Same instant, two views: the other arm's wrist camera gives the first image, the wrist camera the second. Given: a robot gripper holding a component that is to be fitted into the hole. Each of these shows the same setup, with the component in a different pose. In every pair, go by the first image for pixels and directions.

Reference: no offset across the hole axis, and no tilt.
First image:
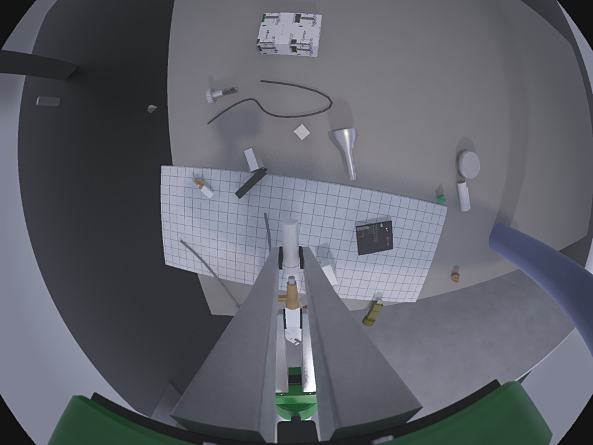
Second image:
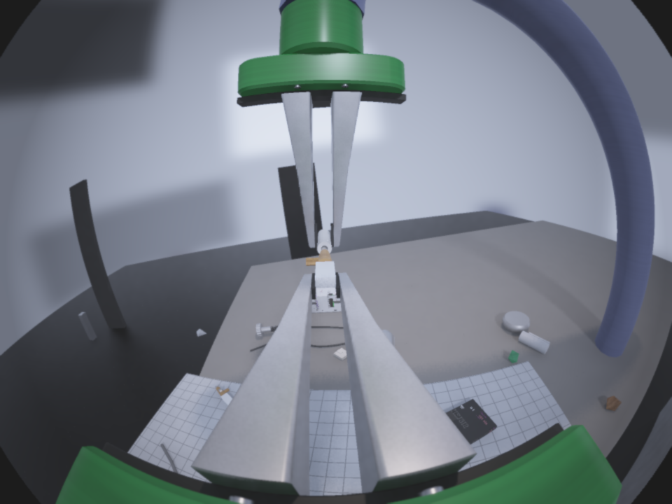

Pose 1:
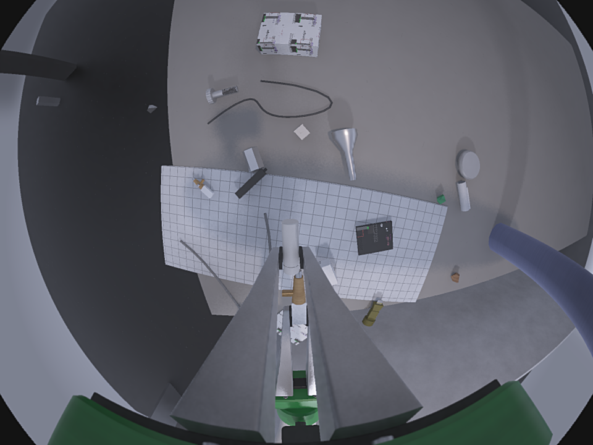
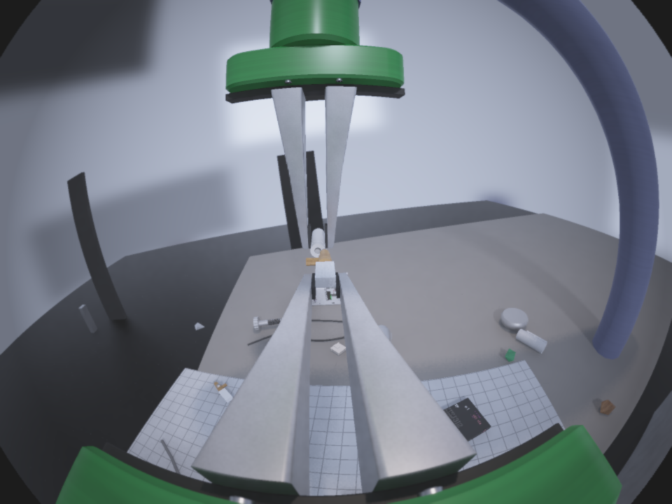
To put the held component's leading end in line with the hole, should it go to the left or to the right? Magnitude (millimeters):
Left, 5.1 mm
